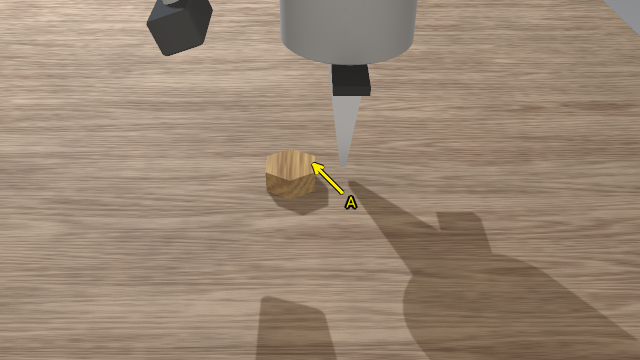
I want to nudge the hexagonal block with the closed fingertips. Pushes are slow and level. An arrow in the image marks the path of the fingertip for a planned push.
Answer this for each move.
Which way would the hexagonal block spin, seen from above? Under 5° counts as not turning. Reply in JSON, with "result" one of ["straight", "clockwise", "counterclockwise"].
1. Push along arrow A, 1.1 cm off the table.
{"result": "counterclockwise"}
